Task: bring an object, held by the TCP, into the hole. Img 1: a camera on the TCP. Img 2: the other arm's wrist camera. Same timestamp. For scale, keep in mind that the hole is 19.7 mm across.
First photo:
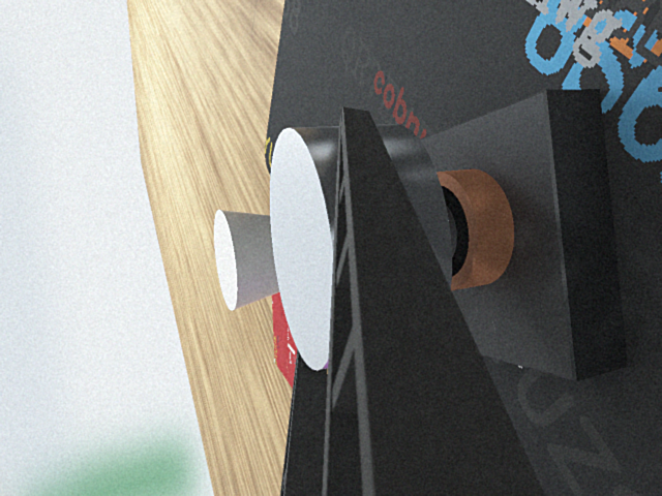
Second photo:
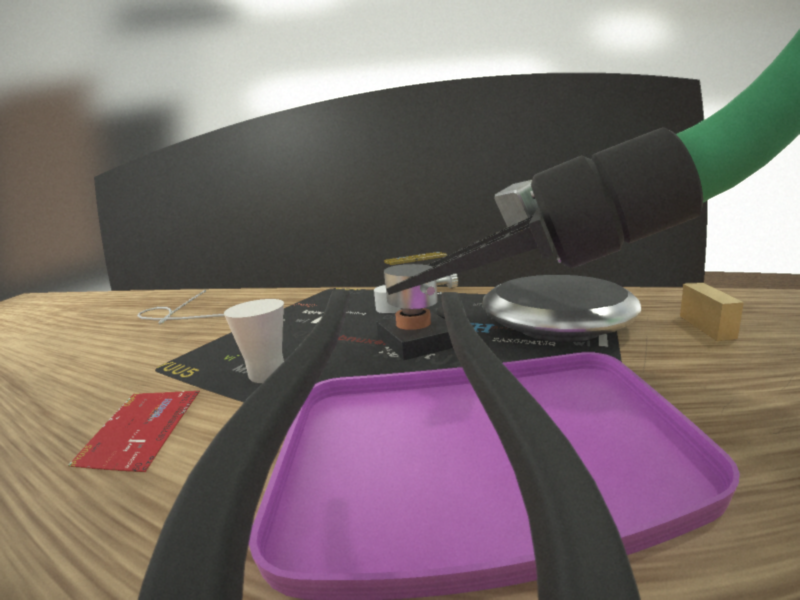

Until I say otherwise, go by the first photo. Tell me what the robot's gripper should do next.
It's lined up and straight, so push it straight in.
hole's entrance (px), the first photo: (439, 231)
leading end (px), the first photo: (436, 232)
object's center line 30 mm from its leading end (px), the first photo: (301, 249)
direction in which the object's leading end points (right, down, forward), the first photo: [0.92, -0.12, 0.37]
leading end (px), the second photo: (412, 311)
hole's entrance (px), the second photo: (412, 312)
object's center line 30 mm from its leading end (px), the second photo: (409, 270)
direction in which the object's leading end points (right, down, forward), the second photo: [0.09, 0.96, 0.27]
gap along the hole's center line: 0.7 mm
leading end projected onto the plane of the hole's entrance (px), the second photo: (412, 312)
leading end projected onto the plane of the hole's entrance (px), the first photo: (439, 232)
